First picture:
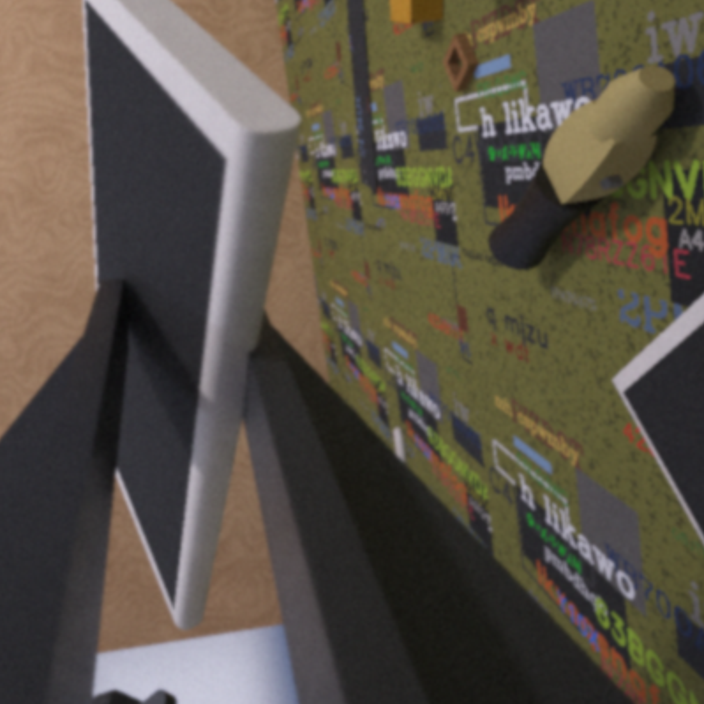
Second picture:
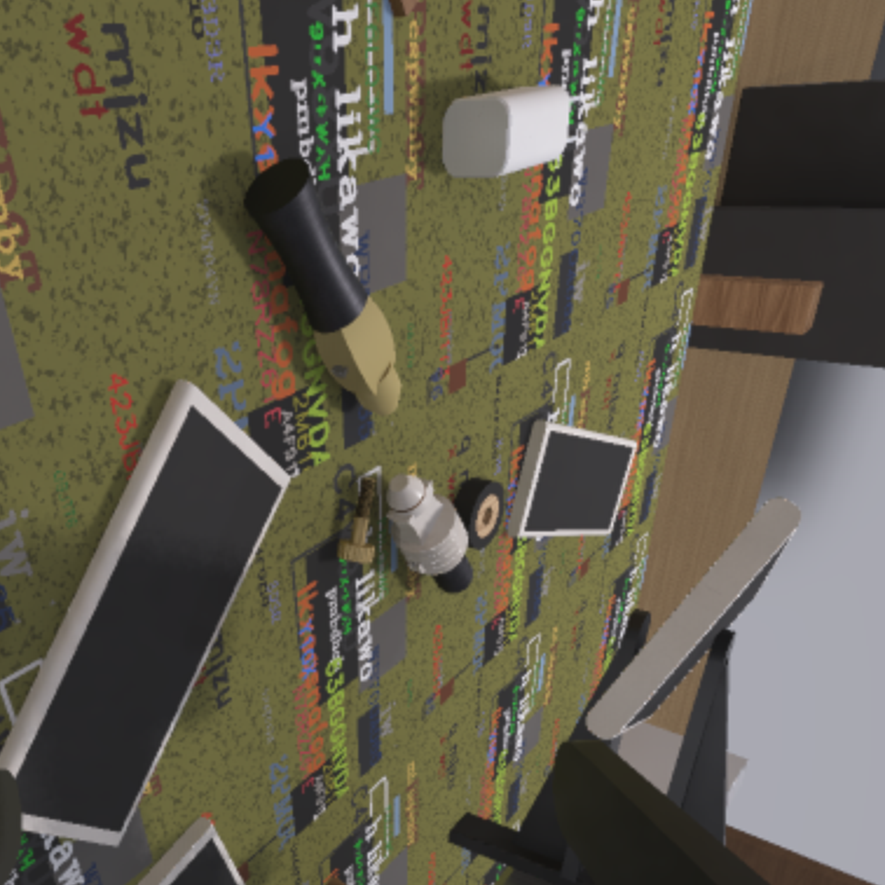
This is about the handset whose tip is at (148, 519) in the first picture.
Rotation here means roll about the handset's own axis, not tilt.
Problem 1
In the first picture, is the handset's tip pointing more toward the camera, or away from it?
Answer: away
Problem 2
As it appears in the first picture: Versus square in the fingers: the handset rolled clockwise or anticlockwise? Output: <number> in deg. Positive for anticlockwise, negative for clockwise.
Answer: +22
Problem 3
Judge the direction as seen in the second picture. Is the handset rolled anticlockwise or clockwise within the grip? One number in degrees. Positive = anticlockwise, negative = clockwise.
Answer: -22
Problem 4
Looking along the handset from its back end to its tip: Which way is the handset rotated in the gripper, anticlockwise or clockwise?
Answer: anticlockwise
